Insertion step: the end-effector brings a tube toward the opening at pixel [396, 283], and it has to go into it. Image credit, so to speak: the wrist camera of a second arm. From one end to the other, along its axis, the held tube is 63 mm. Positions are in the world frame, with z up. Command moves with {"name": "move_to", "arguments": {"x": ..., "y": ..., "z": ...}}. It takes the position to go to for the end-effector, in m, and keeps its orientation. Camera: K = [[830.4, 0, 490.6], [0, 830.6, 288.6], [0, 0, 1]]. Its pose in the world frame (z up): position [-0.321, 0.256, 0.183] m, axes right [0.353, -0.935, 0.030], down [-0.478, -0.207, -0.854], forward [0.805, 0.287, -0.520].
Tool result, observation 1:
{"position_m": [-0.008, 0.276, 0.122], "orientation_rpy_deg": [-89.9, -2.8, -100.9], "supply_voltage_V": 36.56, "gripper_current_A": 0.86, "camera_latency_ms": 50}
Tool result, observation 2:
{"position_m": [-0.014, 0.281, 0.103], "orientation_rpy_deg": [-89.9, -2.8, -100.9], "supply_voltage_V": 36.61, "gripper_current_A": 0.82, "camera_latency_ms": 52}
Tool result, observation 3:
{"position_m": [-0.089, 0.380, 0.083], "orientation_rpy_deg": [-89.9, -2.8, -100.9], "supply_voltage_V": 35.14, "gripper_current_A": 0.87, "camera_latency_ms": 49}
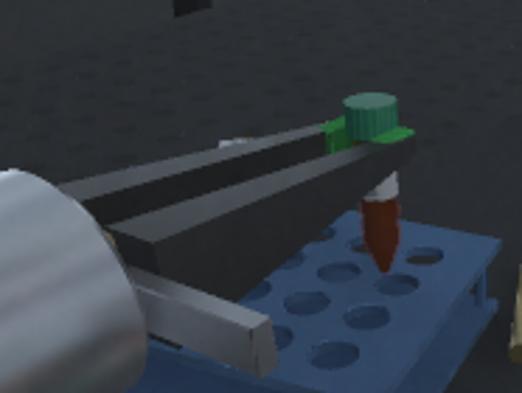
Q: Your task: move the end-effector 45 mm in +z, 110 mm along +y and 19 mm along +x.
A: {"name": "move_to", "arguments": {"x": -0.070, "y": 0.490, "z": 0.128}}
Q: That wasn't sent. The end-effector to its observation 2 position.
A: {"name": "move_to", "arguments": {"x": -0.014, "y": 0.281, "z": 0.103}}
